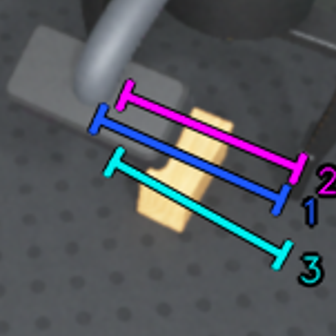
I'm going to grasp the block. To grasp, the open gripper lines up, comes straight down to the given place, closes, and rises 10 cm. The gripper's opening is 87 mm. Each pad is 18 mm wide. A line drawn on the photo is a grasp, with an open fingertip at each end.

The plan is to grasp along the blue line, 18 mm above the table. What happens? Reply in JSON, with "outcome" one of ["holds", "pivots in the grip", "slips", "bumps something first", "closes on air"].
{"outcome": "holds"}
